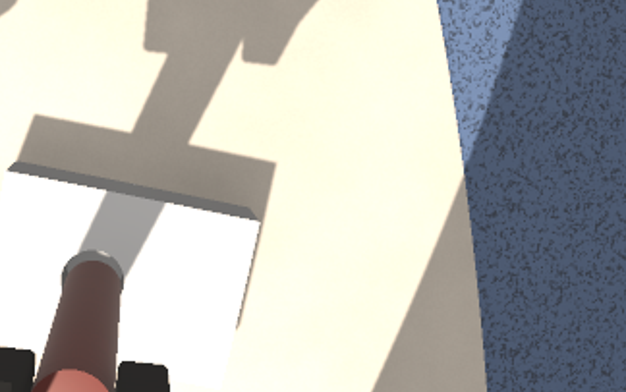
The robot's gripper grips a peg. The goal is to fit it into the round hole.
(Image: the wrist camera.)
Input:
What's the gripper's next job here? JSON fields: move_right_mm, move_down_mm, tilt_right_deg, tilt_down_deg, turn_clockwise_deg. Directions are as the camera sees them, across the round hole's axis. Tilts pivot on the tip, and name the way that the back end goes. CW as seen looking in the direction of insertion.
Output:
{"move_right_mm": -0.4, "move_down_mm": 0.4, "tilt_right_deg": 0, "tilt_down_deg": 0, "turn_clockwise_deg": 0}

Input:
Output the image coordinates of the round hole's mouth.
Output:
(92,281)

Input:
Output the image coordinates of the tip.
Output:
(92,288)

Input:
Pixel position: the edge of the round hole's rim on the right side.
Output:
(124,282)

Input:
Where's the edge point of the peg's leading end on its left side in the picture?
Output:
(64,287)

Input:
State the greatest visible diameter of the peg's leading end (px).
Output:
57 px

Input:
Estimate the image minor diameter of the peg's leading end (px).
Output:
55 px

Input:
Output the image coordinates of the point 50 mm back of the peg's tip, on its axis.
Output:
(82,345)

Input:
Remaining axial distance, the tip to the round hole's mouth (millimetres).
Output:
Unclear from nearly end-on: probably 0 to 27 mm. A look from the side would help.

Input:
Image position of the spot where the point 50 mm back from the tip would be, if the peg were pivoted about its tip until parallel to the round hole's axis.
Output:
(82,345)

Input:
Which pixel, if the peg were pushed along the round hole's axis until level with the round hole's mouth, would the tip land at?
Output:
(94,279)
